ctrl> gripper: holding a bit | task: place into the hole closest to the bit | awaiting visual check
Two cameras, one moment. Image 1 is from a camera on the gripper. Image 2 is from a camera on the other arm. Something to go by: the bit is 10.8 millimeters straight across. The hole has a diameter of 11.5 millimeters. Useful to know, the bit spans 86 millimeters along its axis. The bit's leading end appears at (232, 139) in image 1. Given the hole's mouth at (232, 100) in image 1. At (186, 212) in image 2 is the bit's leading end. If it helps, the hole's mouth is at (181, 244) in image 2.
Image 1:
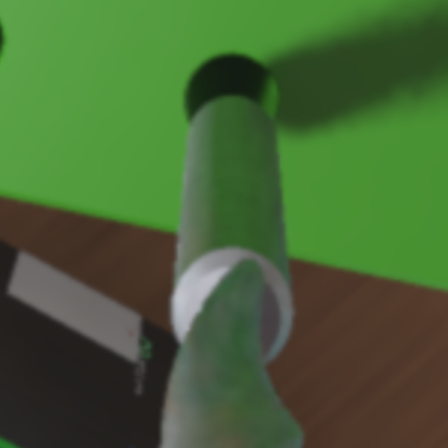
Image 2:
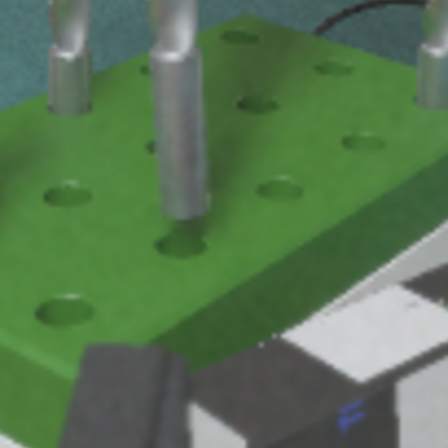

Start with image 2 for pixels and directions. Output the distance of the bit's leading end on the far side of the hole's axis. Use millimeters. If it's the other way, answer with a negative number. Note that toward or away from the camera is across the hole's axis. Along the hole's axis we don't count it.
-0.4
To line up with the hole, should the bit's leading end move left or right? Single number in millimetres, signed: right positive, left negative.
-0.7
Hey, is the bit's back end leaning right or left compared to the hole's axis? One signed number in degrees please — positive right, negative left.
-5
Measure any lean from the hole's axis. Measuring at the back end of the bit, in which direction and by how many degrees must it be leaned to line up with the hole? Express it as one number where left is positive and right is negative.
-5°
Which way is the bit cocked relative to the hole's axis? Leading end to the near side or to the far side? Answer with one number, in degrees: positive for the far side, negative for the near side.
-3
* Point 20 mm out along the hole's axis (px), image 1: (232, 187)
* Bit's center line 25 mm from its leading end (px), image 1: (232, 242)
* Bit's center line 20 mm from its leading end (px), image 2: (180, 128)
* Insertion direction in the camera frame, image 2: [-0.08, 0.94, 0.33]
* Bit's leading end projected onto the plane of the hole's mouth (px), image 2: (185, 245)
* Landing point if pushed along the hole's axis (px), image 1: (232, 106)
